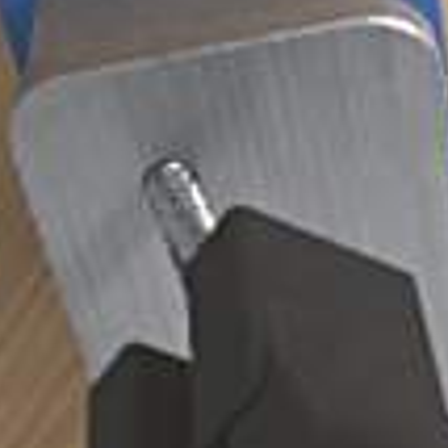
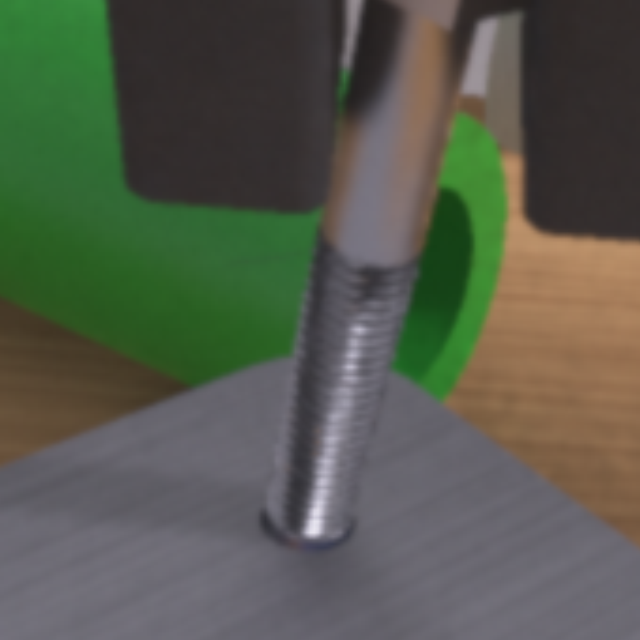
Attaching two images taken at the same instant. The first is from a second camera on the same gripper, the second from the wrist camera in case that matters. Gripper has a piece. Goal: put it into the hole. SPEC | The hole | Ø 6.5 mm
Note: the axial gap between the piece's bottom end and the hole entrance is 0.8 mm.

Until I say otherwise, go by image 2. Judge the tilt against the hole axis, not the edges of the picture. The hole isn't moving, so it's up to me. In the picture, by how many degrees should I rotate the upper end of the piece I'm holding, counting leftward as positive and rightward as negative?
9°
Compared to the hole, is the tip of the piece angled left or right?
Left.
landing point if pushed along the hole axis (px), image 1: (170, 181)
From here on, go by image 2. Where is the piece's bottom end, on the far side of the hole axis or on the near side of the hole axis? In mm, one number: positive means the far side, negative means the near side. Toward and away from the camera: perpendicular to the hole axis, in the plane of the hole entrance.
+0.1
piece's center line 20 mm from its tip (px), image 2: (361, 275)
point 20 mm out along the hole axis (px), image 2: (303, 245)
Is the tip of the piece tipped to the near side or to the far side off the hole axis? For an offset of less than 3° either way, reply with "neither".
far side
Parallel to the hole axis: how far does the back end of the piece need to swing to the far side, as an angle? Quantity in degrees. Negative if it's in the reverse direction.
+10
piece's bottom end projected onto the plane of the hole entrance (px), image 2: (308, 519)
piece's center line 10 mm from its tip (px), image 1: (191, 235)
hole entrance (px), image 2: (307, 520)
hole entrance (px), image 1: (170, 182)
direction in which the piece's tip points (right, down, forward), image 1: [-0.21, -0.40, 0.89]
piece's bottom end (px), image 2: (308, 510)
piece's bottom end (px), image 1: (170, 185)
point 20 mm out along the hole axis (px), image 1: (171, 299)
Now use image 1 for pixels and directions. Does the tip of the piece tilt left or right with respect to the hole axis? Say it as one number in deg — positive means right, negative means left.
-13
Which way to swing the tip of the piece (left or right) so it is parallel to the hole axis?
right
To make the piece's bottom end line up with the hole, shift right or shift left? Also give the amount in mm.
0.1 mm right
